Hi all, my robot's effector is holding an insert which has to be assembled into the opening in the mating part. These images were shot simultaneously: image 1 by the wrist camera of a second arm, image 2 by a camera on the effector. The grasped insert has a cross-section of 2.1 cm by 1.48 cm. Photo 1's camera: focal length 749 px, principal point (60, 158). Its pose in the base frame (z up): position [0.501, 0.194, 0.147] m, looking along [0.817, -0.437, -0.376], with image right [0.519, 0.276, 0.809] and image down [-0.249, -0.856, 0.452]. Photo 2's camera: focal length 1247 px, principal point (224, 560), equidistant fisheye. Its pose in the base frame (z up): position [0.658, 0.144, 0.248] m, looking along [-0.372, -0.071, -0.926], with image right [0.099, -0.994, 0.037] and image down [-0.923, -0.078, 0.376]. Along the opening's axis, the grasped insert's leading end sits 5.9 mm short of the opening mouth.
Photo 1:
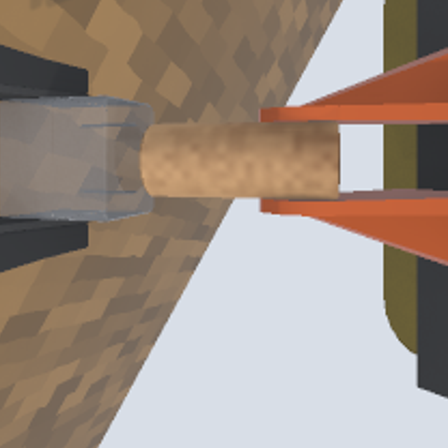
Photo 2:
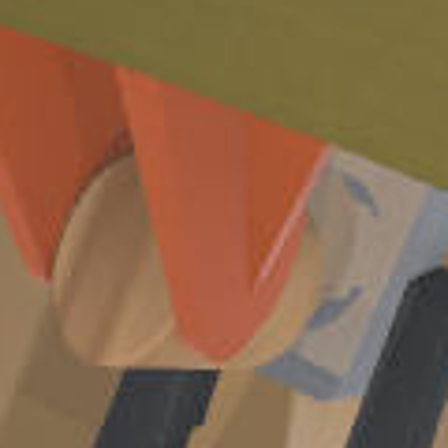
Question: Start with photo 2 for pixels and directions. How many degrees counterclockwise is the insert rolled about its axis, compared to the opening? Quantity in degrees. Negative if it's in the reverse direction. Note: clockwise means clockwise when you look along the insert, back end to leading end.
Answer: 1
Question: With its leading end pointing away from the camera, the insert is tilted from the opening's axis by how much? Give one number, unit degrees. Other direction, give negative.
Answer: 1
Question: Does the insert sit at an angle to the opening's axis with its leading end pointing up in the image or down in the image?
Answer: Down
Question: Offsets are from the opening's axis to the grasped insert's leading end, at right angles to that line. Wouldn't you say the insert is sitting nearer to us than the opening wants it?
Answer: No
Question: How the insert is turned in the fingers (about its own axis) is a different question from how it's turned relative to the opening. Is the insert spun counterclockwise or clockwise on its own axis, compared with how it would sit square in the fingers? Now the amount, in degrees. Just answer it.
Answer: 0°
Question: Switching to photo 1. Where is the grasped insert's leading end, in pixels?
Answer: (151, 160)
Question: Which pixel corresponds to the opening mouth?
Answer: (132, 158)
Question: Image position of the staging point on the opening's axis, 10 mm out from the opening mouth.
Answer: (178, 158)
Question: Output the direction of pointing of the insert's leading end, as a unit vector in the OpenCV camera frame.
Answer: [-0.93, 0.00, 0.36]
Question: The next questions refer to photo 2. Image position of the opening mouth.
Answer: (290, 247)
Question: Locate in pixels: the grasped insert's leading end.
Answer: (259, 284)
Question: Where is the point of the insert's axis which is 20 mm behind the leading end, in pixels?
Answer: (193, 269)
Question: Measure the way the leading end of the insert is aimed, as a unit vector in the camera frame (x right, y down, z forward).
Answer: [0.36, -0.13, 0.92]
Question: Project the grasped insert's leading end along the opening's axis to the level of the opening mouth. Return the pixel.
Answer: (277, 285)
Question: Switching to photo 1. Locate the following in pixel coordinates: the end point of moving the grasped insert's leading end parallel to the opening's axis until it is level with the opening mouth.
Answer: (124, 160)
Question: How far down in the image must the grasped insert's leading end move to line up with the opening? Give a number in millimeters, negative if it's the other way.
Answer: -0.3
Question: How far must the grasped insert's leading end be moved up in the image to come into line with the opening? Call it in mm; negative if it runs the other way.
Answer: 0.3
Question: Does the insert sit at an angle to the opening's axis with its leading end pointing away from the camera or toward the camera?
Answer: Toward
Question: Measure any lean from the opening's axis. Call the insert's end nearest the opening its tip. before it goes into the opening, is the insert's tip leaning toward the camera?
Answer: yes
